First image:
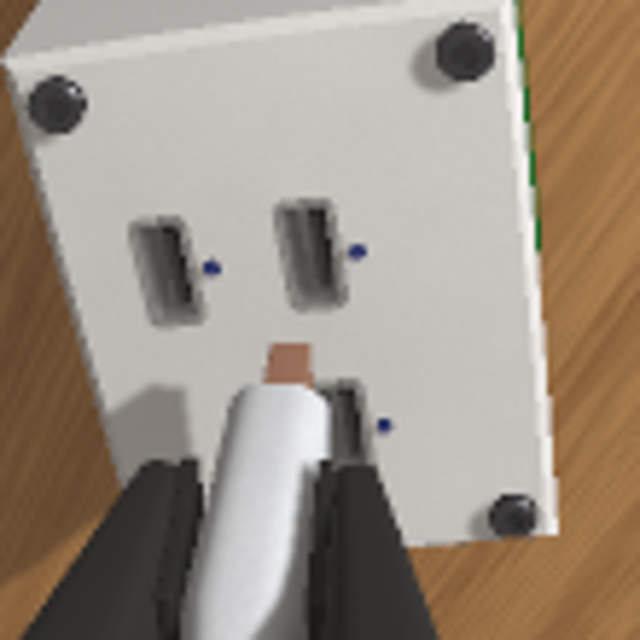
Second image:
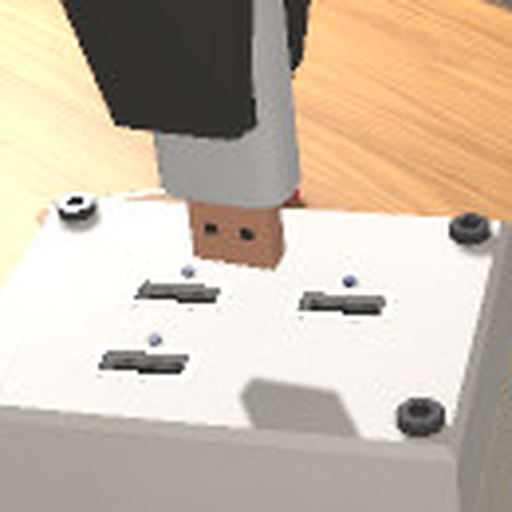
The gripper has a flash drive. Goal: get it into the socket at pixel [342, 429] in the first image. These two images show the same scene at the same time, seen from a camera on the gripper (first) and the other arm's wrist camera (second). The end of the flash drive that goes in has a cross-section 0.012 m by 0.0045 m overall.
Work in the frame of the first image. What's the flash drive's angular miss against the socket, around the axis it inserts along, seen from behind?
8 degrees clockwise
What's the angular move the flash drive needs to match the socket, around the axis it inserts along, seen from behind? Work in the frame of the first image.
8 degrees counterclockwise
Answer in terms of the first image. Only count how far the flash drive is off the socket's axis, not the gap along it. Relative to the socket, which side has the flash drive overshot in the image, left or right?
Left
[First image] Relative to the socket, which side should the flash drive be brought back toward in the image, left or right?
Right
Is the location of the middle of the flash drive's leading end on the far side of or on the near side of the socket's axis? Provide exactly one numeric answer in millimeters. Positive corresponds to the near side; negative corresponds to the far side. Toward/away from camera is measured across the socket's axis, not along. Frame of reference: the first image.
11.9
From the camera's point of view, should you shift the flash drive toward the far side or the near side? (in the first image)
The far side
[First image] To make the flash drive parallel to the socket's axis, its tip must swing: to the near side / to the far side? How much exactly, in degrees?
Far side, 1°
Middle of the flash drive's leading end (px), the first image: (293, 387)
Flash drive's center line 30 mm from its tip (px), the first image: (260, 569)
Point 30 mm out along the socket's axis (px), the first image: (332, 597)
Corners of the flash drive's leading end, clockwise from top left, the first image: (270, 341), (312, 342), (314, 431), (274, 430)
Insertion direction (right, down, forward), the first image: [0.03, -0.60, 0.80]
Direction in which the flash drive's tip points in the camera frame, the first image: [0.07, -0.61, 0.79]
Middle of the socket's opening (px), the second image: (341, 304)
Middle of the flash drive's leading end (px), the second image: (240, 256)
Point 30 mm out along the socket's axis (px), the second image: (326, 116)
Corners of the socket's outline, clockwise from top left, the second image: (303, 291), (388, 296), (381, 317), (295, 311)
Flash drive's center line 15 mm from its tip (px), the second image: (228, 164)
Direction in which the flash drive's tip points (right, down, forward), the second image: [0.09, 0.80, 0.60]
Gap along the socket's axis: 9.4 mm
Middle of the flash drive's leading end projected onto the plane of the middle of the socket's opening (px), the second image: (246, 311)
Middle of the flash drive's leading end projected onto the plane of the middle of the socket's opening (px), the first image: (298, 342)
